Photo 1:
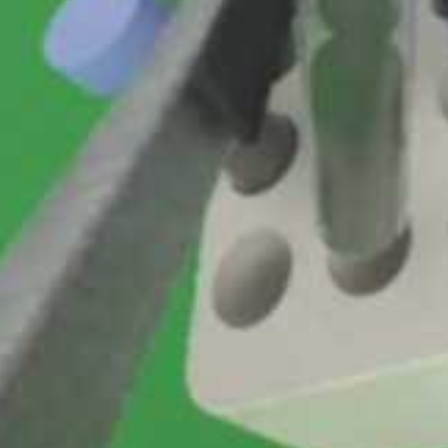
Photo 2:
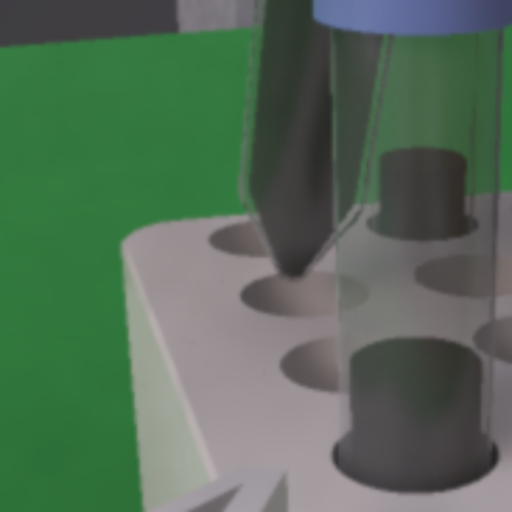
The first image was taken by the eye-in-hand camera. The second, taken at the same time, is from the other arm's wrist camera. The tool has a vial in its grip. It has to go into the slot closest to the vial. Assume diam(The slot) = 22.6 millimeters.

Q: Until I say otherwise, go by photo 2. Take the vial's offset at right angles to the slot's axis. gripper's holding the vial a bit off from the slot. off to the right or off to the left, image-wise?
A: to the left
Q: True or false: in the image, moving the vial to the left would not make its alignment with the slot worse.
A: False
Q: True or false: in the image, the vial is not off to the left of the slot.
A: False
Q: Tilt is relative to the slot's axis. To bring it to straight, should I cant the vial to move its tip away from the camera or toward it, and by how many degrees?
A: Tip toward the camera, 26°
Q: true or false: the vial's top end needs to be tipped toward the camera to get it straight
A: false
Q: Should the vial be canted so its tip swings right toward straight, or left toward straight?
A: Right
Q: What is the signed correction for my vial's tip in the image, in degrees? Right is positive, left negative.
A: 7°
